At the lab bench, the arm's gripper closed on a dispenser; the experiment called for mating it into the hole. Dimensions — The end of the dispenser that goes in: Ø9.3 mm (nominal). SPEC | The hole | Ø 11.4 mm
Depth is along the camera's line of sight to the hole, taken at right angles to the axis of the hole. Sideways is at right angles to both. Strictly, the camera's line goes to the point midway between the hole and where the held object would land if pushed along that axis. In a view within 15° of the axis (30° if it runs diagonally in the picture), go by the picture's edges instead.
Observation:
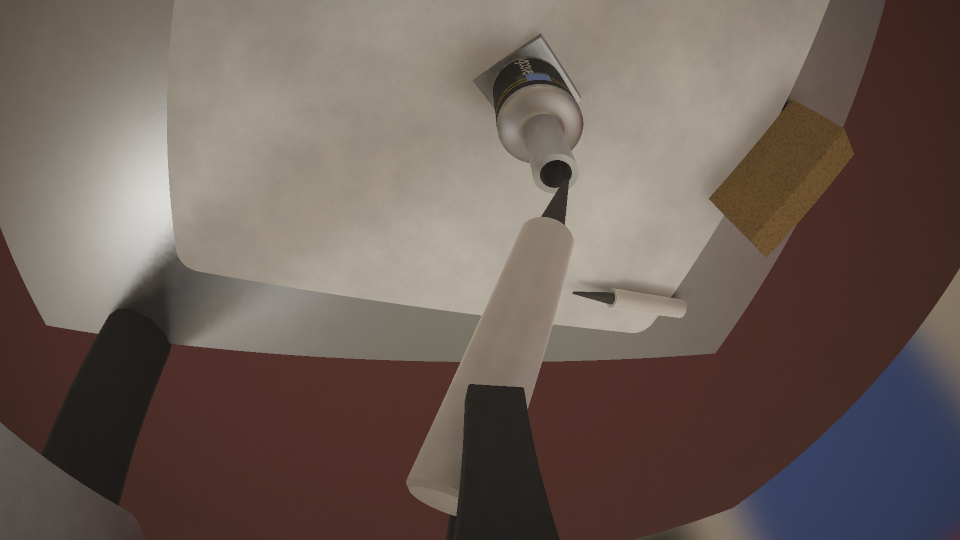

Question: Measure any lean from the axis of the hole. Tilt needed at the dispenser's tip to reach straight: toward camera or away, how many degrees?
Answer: Toward, 9°
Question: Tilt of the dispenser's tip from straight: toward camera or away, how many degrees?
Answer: Away, 9°
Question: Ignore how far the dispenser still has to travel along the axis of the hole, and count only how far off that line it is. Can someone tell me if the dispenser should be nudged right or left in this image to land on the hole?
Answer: It should be nudged left.
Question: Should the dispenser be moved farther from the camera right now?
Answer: No
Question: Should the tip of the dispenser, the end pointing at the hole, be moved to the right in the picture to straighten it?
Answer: No
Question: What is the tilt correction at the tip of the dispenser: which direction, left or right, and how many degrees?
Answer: Left, 17°
